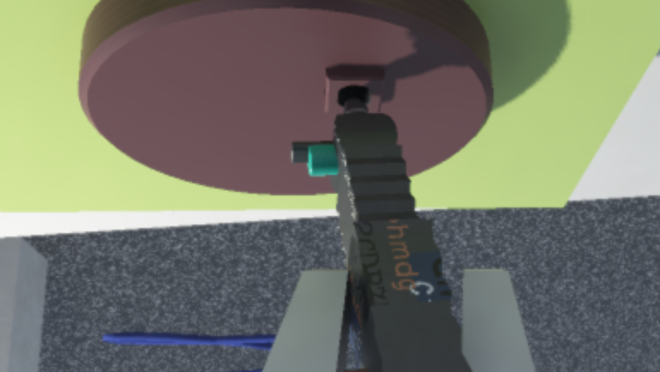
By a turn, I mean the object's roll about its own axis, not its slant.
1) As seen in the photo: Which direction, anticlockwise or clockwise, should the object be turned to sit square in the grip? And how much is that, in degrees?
11° anticlockwise

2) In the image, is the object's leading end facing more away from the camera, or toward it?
Away
